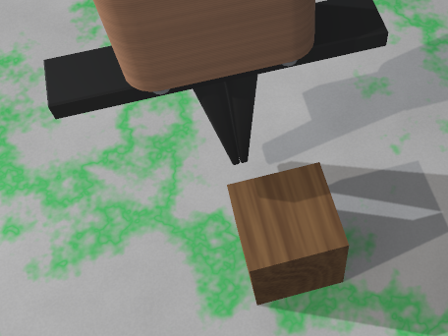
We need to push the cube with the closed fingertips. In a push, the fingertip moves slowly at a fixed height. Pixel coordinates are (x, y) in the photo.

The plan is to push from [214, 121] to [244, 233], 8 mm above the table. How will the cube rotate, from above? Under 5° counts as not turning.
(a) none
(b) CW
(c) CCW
c
